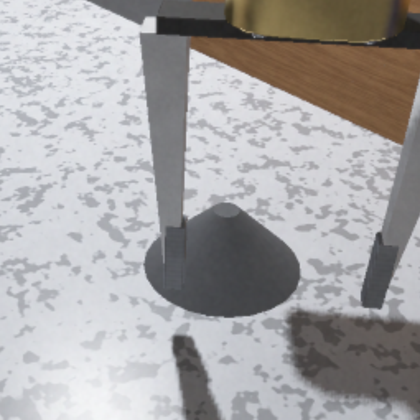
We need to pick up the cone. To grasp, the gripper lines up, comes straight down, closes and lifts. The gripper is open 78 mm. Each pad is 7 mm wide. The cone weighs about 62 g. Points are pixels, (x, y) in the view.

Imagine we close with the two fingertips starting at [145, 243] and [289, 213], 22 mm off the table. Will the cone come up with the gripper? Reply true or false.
false
